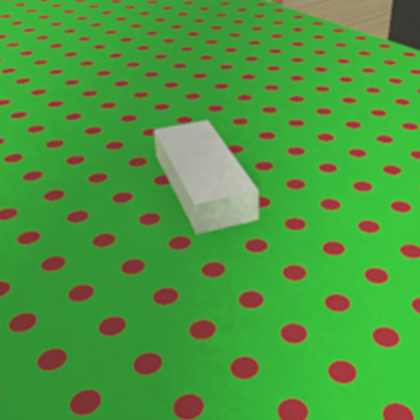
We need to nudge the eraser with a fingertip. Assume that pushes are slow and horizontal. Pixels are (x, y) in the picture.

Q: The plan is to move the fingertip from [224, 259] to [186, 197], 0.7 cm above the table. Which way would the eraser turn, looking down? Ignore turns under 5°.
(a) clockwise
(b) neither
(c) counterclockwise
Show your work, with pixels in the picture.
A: In the picture, it goes mostly up.
The center of mass is at [202, 171].
The push's line passes left of the center of mass.
Pushing up, left of the center of mass, turns it clockwise.
Answer: a
